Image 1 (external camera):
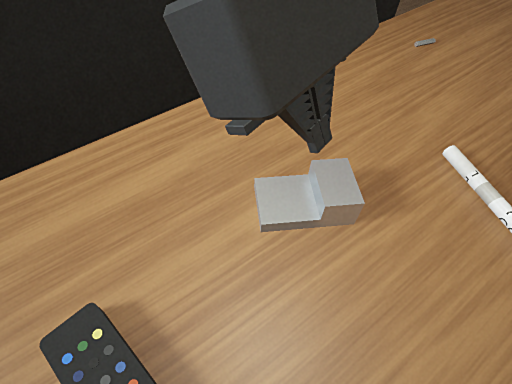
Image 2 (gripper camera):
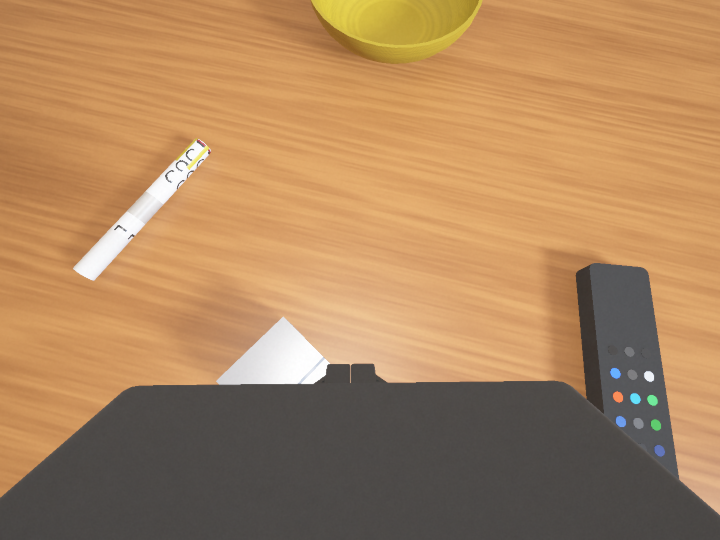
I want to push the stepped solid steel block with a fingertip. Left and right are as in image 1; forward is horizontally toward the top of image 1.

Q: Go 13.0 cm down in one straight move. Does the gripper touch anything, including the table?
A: Yes.
